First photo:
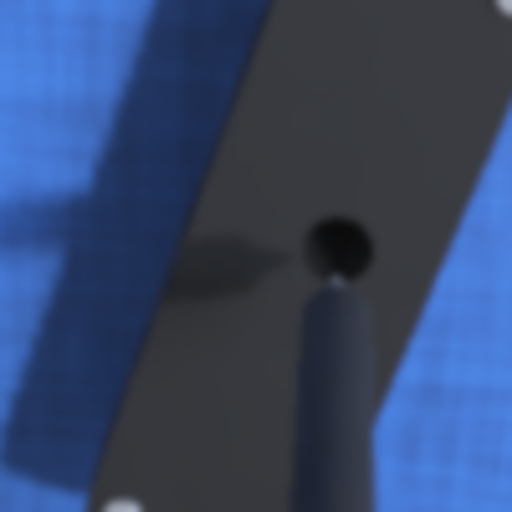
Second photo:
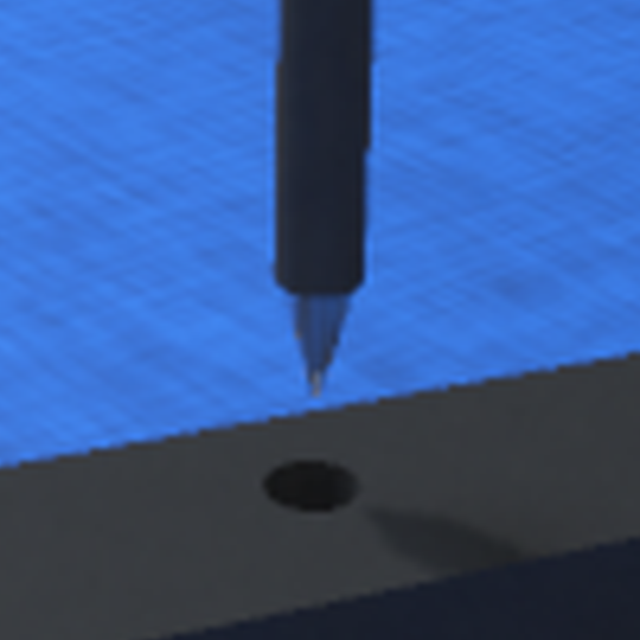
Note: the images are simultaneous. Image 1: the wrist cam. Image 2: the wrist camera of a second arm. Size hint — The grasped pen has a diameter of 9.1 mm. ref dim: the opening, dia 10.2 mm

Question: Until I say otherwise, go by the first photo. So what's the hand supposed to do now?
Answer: It's lined up and straight, so slide it straight in.
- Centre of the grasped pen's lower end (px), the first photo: (337, 280)
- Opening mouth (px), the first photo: (337, 250)
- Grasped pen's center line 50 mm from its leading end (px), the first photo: (333, 445)
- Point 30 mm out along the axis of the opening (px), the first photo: (334, 335)
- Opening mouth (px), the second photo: (311, 485)
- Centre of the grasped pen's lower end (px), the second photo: (316, 394)
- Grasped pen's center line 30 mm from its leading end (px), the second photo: (323, 120)
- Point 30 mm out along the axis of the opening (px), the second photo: (320, 224)
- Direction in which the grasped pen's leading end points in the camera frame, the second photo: [-0.04, 0.86, 0.51]
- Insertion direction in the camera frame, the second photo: [-0.05, 0.86, 0.51]
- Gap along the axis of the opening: 10.8 mm
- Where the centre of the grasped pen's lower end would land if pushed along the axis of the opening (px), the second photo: (313, 484)
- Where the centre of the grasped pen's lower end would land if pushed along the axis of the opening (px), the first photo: (338, 252)
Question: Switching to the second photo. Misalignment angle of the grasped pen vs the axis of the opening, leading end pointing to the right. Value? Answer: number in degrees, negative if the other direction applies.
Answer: 0
